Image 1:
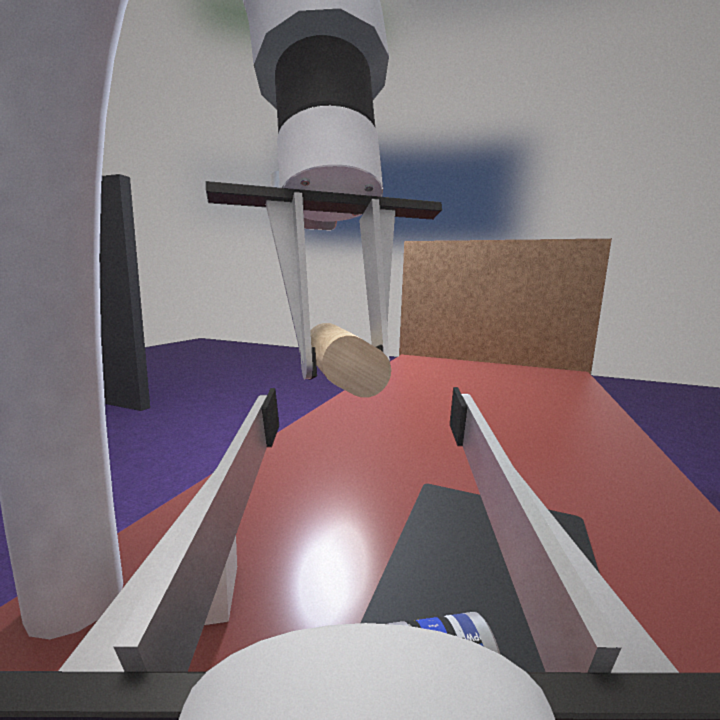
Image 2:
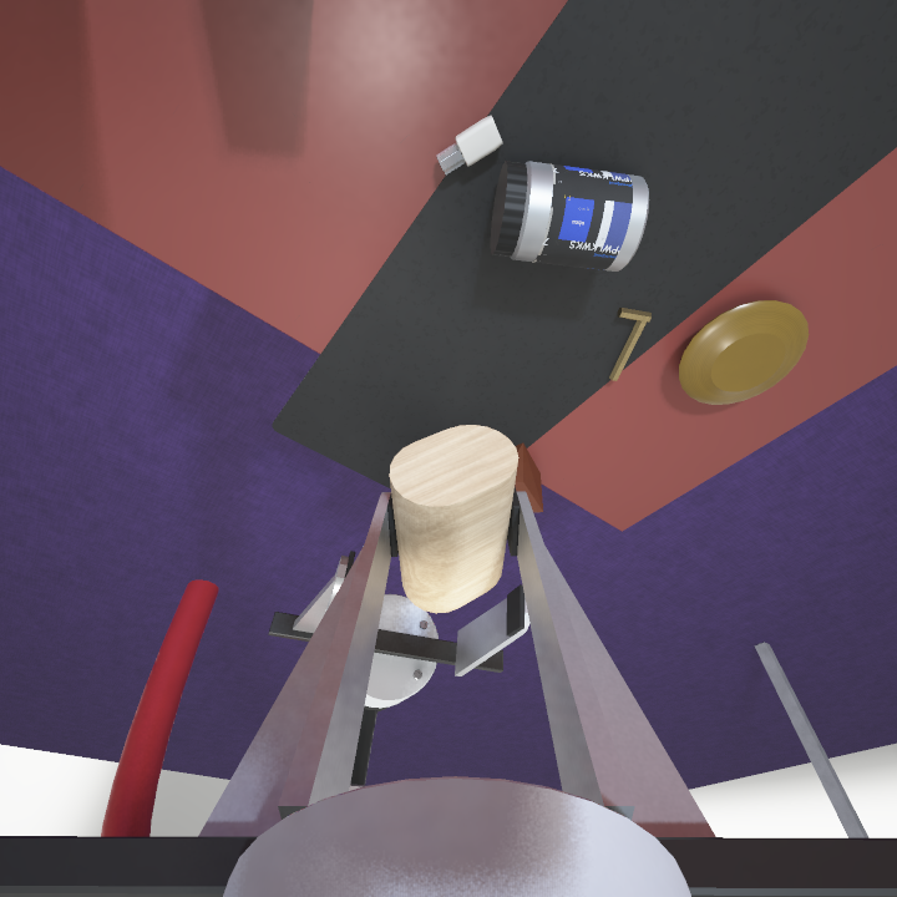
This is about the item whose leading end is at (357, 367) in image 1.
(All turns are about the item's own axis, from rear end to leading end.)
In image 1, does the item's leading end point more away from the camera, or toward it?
toward

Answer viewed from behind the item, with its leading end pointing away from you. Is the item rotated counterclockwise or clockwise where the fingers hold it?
counterclockwise

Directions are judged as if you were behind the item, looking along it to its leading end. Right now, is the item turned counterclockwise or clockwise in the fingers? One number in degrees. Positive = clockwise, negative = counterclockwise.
-32

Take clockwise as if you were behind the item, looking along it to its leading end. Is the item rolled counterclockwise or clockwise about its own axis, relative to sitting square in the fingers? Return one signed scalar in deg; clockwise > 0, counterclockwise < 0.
-32
